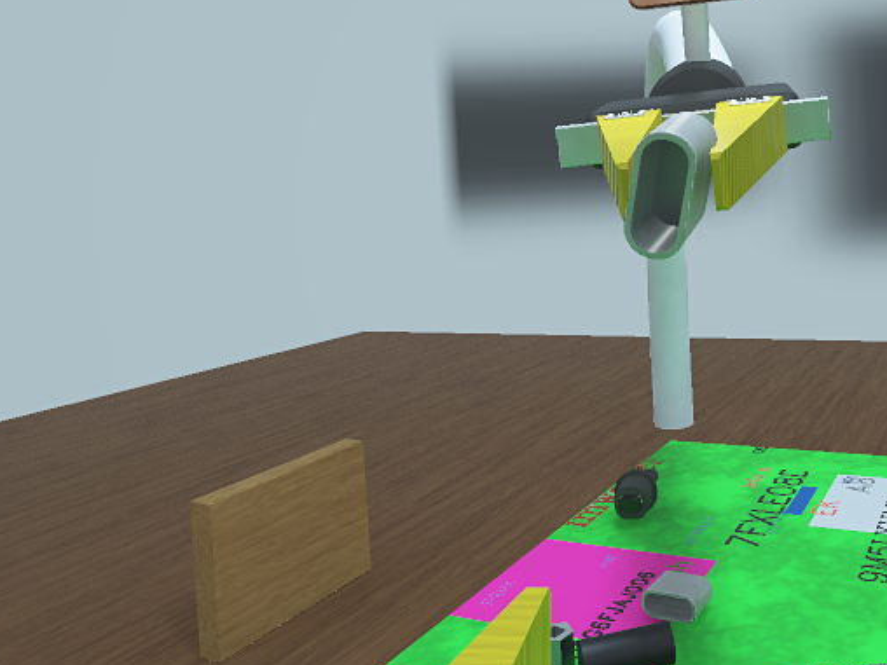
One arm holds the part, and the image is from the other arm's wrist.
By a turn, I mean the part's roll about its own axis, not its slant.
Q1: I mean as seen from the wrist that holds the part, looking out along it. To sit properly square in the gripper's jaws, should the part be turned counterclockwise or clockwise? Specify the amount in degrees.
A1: 17° clockwise
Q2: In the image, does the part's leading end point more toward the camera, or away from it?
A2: Toward
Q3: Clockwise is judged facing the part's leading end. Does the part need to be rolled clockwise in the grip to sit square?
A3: No
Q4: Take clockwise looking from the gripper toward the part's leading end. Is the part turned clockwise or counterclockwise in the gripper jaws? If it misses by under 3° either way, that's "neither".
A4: Counterclockwise
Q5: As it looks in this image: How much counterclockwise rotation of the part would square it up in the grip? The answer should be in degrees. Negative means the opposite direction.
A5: 17
